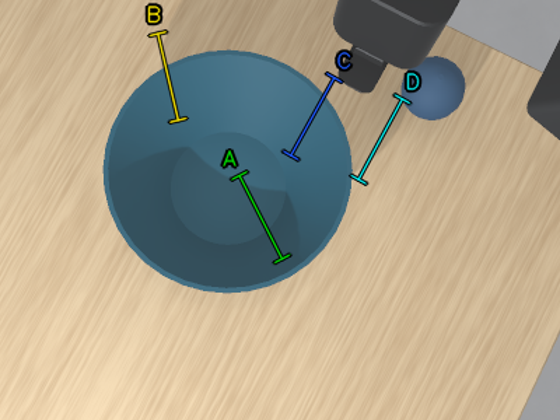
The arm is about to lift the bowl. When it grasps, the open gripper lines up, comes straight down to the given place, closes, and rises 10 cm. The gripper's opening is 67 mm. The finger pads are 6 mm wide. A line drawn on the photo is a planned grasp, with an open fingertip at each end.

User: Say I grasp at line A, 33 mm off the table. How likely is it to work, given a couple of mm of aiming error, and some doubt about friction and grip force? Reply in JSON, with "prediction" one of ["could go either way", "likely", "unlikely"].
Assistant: {"prediction": "unlikely"}
